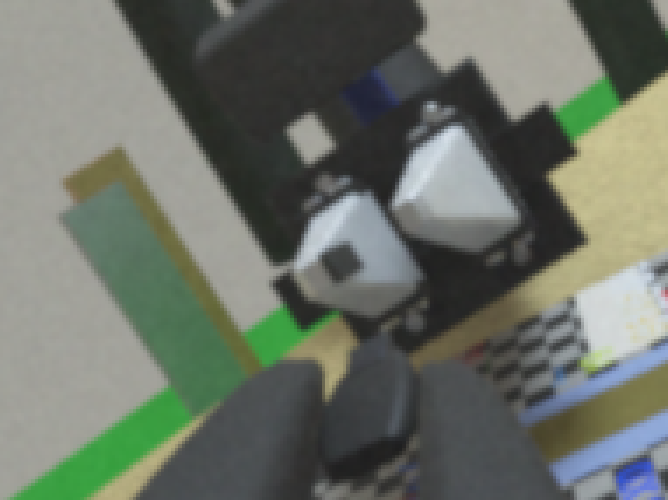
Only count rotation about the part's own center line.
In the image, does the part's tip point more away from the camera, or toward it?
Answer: Away
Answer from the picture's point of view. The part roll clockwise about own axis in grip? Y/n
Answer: No
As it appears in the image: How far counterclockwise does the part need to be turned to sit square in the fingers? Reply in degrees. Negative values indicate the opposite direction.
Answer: -30
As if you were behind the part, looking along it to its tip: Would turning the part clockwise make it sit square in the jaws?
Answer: Yes
